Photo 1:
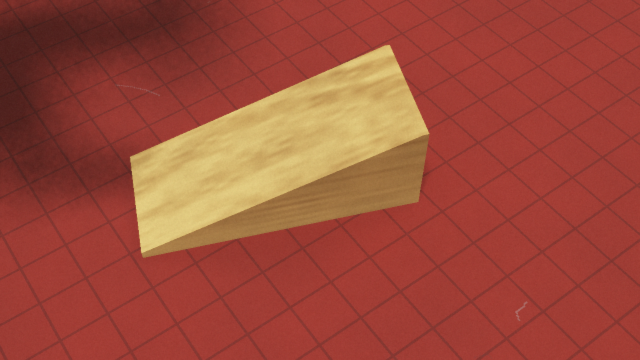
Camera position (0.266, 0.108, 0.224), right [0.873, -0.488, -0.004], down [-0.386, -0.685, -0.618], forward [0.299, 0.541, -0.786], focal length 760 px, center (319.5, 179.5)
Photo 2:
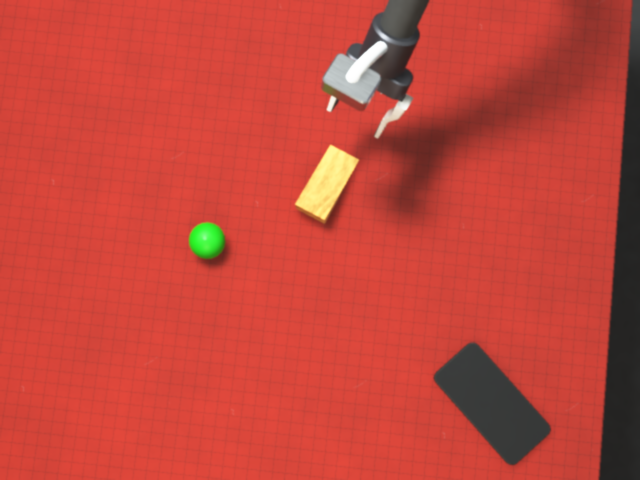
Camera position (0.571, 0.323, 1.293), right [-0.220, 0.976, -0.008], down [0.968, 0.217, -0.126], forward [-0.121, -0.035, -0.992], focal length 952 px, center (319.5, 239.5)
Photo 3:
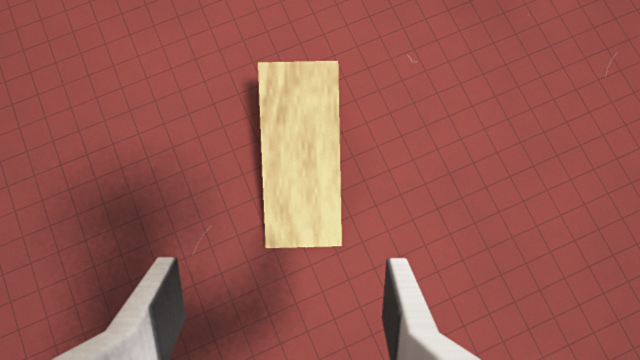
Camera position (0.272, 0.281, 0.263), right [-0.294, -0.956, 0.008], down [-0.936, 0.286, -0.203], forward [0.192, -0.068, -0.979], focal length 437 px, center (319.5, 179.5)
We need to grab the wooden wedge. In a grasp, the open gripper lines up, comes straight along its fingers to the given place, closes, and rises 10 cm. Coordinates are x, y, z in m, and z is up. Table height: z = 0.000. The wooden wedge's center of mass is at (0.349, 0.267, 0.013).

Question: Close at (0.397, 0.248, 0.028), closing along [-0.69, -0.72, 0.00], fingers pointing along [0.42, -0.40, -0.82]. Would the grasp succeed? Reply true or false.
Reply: false
